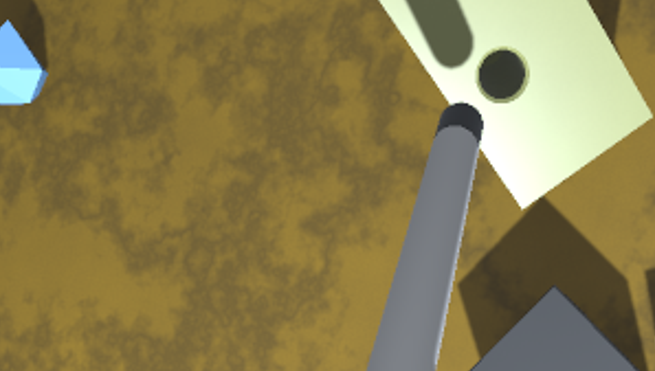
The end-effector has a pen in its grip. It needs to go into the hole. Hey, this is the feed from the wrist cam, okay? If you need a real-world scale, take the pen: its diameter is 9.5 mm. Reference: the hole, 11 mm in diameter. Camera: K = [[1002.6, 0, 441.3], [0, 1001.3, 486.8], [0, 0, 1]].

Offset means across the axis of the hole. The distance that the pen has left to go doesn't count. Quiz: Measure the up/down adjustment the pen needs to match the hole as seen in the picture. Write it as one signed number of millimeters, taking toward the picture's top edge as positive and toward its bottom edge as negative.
+4.4 mm
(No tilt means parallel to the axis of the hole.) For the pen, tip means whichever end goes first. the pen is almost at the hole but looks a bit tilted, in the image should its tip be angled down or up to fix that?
its tip should be angled down.
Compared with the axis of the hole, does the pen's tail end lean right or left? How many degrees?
left, 11°
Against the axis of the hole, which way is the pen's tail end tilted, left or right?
left
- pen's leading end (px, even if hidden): (461, 123)
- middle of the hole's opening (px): (502, 75)
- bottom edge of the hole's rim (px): (501, 99)
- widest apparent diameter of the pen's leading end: 35 px
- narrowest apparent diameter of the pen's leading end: 34 px
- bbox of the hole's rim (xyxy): [479, 50, 525, 99]
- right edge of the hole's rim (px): (525, 75)
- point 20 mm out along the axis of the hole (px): (514, 95)
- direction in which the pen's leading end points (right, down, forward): [0.10, -0.64, 0.76]
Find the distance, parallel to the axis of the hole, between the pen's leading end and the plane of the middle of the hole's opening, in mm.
Can't tell exactly from nearly end-on: roughly 20 to 46 mm. A side view would help.
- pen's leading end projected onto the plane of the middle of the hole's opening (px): (451, 96)
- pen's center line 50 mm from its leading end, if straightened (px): (490, 198)
